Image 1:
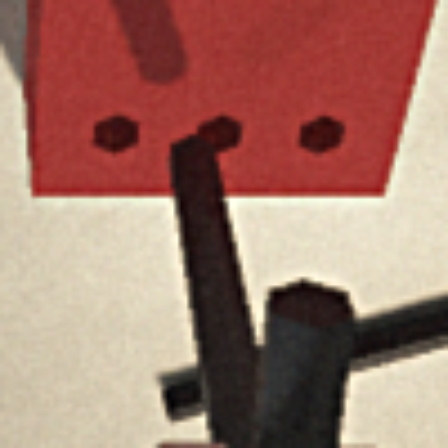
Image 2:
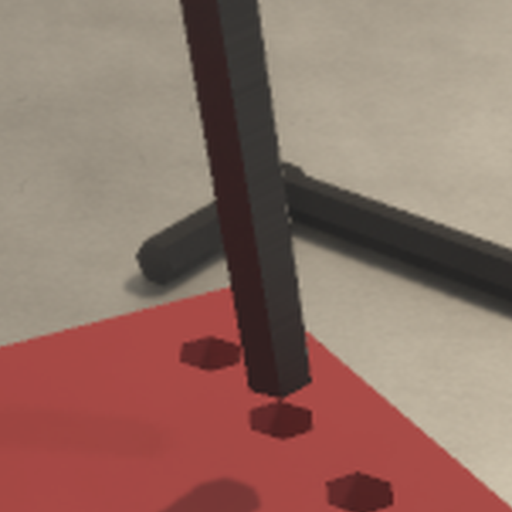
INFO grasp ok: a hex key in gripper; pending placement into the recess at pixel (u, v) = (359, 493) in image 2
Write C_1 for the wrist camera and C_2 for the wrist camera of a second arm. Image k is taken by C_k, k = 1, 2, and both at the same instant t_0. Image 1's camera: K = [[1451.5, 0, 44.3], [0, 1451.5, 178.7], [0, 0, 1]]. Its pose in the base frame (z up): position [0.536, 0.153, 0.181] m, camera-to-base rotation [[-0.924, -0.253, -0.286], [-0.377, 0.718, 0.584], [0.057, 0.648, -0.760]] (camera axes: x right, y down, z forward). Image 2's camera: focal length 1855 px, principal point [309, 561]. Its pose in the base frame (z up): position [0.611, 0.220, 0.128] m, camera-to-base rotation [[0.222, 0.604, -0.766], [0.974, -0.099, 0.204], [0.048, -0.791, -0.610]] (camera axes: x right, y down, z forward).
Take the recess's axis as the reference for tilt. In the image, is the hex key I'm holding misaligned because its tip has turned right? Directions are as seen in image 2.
Yes
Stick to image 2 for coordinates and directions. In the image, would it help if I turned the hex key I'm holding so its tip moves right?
No
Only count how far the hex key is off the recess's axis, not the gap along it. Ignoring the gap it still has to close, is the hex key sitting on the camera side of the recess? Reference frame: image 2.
No
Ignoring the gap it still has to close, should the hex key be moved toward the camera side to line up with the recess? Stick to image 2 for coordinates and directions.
Yes
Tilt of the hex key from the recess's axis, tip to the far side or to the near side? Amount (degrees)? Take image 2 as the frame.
Far side, 11°
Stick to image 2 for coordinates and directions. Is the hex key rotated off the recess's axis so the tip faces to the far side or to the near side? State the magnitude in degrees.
Far side, 11°
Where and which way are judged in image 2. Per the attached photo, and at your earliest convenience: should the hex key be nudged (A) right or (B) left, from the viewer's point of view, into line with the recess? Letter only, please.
A
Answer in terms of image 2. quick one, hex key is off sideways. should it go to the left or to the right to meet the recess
to the right
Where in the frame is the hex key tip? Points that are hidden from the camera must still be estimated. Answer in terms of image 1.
[191, 154]
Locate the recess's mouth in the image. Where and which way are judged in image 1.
[116, 134]
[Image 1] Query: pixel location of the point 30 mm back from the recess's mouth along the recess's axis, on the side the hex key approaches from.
[139, 287]
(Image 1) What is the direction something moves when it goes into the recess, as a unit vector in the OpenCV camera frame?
[-0.06, -0.65, 0.76]
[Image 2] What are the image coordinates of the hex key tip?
[279, 378]
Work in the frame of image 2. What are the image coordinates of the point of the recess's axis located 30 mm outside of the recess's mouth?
[382, 209]
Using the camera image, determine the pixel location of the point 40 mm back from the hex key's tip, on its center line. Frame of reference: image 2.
[220, 6]
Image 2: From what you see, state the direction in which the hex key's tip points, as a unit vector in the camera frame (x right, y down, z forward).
[0.11, 0.66, 0.74]
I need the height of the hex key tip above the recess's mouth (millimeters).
9.3 mm
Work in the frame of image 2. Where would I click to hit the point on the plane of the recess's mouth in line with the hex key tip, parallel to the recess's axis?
[276, 459]
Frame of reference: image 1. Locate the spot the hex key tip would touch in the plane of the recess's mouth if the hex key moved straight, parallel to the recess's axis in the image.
[182, 111]
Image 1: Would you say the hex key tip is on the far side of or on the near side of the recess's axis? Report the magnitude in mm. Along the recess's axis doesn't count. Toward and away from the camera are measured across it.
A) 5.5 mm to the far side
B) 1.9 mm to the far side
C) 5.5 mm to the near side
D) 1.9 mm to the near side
D
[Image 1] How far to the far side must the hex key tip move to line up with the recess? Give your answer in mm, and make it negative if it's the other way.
+1.9
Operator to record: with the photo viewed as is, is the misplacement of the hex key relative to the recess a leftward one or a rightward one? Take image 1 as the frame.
Rightward
